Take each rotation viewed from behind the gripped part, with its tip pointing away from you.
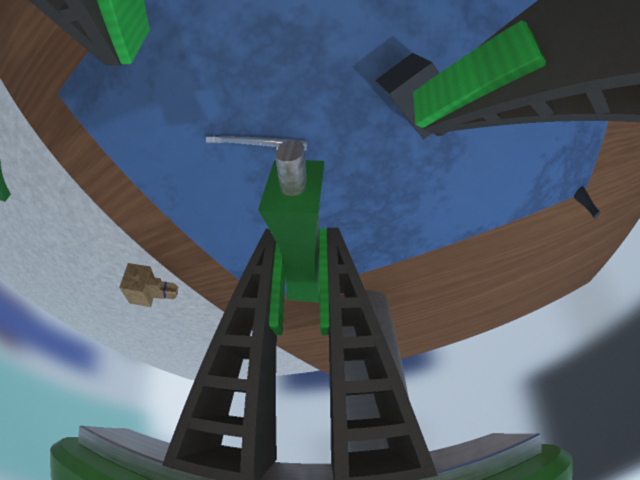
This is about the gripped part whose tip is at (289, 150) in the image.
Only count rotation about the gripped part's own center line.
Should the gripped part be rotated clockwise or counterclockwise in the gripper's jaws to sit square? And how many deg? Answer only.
5 degrees clockwise

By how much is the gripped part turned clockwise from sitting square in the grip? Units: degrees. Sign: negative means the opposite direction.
-5
